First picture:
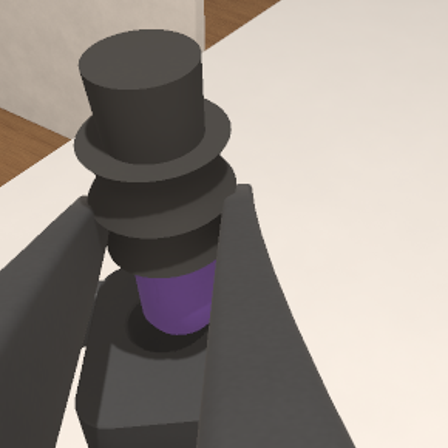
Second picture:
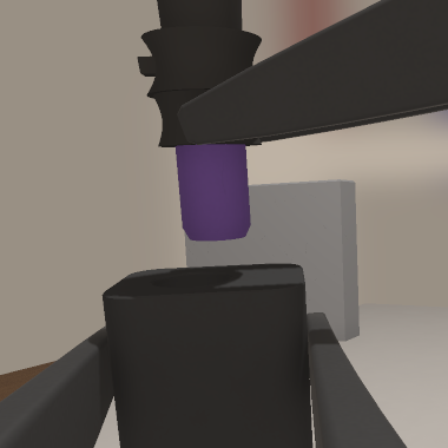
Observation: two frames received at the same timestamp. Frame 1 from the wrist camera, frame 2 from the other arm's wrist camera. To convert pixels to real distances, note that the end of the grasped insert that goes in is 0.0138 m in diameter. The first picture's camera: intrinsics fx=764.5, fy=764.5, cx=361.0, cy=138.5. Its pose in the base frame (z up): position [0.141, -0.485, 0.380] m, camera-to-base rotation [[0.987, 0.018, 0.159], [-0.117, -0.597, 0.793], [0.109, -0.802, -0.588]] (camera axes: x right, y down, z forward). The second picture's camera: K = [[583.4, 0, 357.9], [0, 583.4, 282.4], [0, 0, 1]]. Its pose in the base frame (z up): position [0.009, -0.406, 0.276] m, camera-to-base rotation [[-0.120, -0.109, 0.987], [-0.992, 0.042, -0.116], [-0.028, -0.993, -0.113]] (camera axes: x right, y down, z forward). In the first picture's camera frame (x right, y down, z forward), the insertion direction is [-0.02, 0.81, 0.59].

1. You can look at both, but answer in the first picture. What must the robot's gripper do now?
Shift the grasped insert 2.8 mm left and 5.9 mm away from the camera. Then slide it straight in.
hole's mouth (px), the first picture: (169, 317)
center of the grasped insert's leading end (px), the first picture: (184, 309)
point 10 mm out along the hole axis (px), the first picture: (162, 280)
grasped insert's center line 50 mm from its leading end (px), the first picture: (142, 67)
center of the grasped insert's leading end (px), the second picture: (218, 237)
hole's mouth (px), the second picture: (192, 279)
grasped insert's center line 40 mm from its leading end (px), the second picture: (202, 32)
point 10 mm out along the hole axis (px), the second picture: (188, 229)
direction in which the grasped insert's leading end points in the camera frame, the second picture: [0.03, 0.98, 0.20]
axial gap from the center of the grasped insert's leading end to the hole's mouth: 7.8 mm
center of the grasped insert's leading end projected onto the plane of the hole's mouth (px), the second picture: (220, 274)
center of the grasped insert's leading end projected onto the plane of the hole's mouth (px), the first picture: (189, 337)
